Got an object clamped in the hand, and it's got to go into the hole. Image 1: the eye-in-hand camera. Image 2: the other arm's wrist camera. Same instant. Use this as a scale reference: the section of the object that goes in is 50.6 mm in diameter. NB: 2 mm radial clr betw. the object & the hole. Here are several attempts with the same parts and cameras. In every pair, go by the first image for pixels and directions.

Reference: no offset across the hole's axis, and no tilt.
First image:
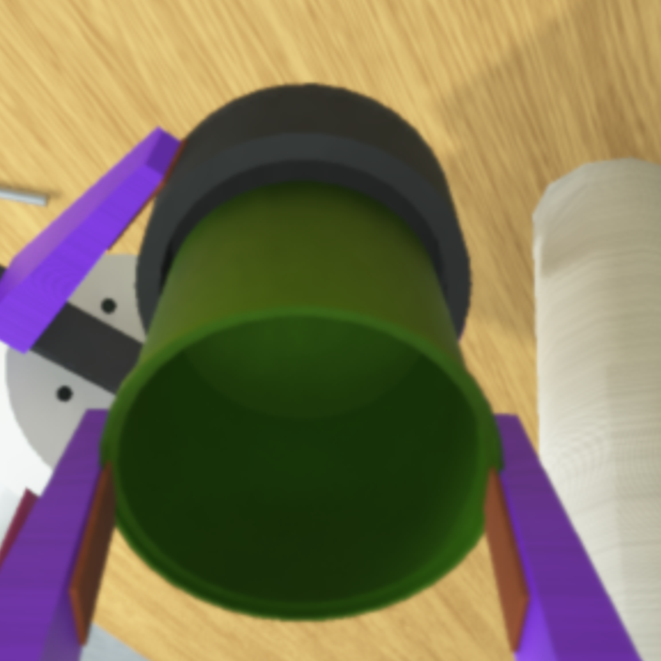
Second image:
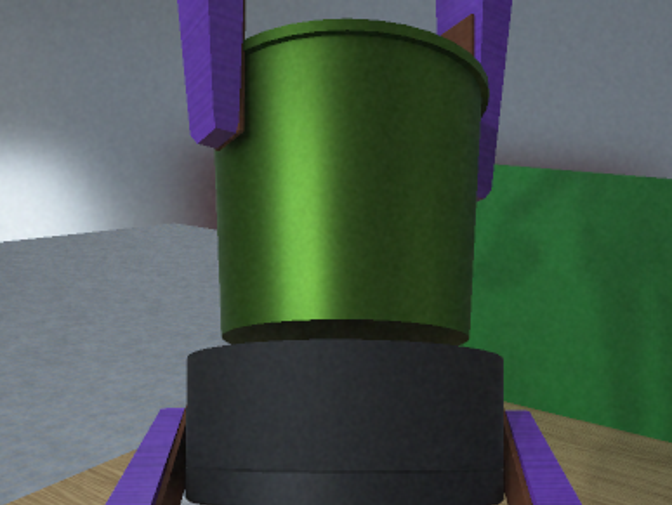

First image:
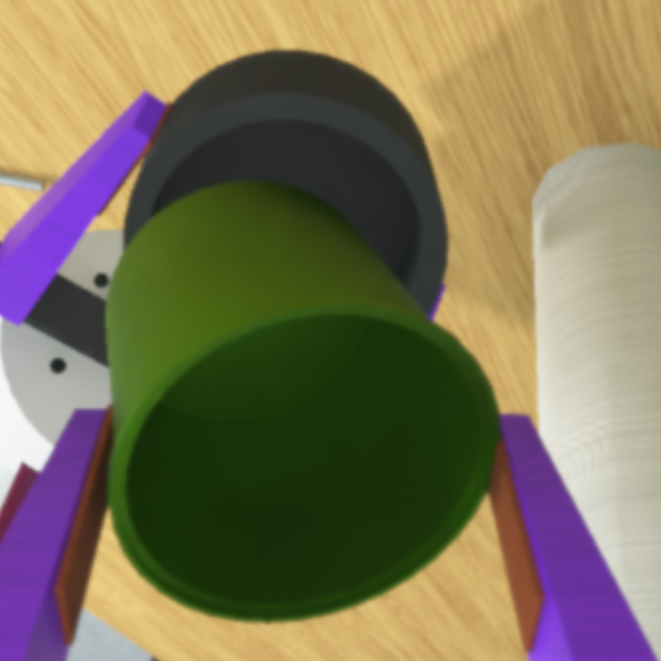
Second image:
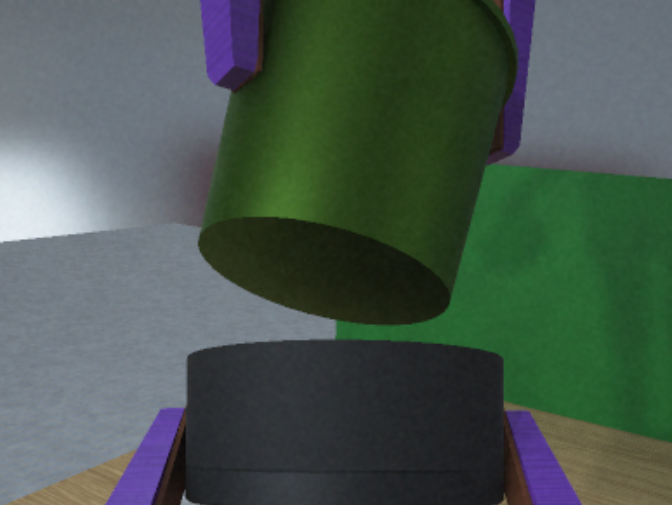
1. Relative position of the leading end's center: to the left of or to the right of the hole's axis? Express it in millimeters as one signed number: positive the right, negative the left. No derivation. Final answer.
-7

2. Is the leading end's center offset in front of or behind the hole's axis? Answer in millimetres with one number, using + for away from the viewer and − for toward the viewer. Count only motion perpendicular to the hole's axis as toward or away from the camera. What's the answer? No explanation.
4

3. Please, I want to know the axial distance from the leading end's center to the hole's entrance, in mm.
16 mm
